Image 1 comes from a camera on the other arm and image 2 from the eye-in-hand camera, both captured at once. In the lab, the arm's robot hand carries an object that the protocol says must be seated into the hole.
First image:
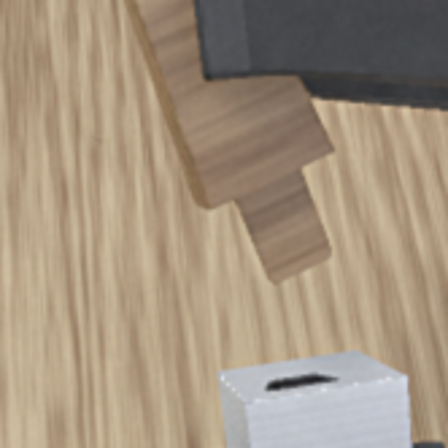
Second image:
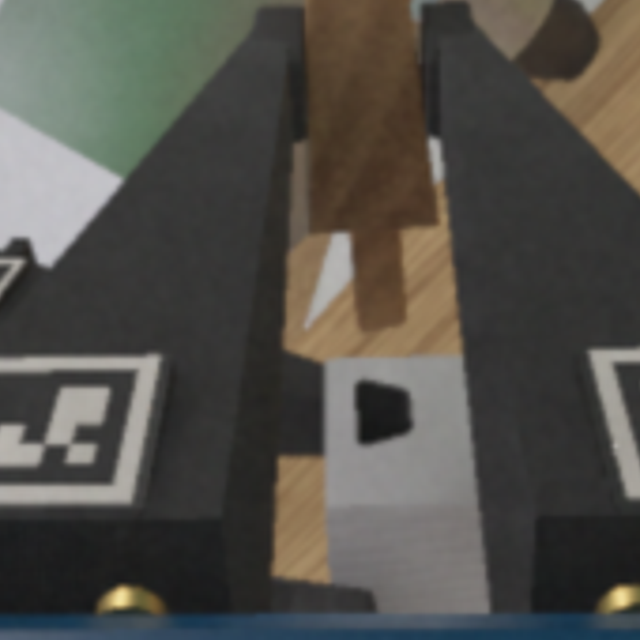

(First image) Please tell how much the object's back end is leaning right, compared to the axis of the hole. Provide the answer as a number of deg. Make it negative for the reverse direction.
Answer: -17
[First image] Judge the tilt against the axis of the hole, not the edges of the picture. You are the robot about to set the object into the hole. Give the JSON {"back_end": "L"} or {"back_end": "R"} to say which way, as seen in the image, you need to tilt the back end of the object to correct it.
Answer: {"back_end": "R"}
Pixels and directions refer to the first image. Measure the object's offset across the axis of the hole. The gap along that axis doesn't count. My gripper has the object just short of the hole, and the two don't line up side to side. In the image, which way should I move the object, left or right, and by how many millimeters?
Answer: Left, 2 mm
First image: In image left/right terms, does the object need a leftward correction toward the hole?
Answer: Yes
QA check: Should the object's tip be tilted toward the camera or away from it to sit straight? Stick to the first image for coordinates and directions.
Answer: The tip should be tilted 7° toward the camera.
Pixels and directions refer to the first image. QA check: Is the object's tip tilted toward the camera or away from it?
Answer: The tip is tilted 7° away from the camera.
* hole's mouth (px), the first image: [298, 381]
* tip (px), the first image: [298, 268]
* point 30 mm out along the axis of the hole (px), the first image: [284, 237]
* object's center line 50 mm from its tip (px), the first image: [195, 16]
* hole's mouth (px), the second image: [383, 411]
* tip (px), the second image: [381, 316]
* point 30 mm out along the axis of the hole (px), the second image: [380, 275]
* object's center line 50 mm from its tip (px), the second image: [359, 19]
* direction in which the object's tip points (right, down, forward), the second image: [0.08, 0.98, 0.15]
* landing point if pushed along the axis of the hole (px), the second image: [384, 421]
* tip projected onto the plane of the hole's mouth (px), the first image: [309, 379]
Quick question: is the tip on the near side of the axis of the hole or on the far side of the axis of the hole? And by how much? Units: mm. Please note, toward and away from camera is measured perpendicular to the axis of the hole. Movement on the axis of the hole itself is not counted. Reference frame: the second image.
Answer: near side, 2 mm
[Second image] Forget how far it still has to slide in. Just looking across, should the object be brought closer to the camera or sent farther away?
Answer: farther away
